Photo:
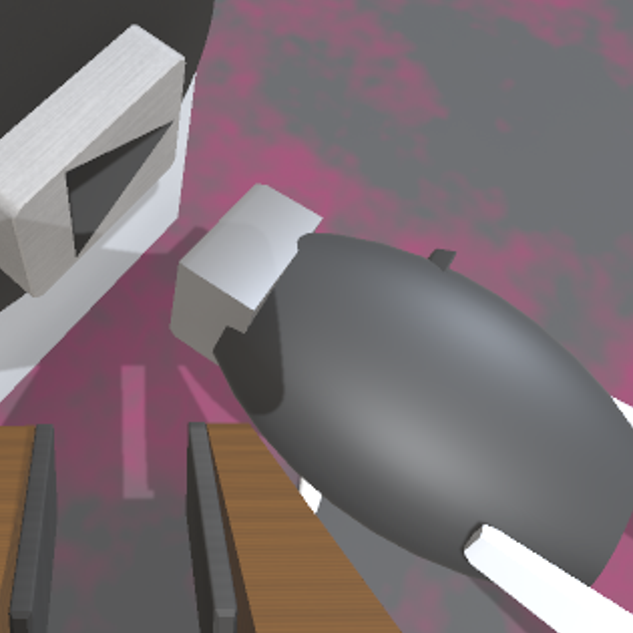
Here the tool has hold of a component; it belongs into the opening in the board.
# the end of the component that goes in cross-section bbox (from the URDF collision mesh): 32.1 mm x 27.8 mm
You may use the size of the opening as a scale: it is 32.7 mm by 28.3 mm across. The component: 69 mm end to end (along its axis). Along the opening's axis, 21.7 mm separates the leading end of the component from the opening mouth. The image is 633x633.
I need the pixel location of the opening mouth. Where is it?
(107, 184)
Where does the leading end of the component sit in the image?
(202, 258)
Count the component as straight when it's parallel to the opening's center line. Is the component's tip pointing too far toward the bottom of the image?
Yes
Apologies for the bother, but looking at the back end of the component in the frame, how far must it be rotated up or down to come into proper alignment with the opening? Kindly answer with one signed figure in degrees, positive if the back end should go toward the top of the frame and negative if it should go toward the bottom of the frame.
-6°
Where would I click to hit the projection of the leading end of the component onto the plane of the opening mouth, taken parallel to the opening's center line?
(107, 184)
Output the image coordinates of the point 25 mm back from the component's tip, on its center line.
(334, 341)
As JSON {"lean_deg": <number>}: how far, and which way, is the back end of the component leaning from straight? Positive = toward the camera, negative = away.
{"lean_deg": -3}
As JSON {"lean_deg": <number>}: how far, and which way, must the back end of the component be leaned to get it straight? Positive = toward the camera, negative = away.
{"lean_deg": 3}
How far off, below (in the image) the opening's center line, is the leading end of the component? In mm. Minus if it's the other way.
-0.1
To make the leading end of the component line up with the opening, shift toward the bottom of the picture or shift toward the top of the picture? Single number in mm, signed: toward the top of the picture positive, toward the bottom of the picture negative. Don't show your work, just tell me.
-0.1
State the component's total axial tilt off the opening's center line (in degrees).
6
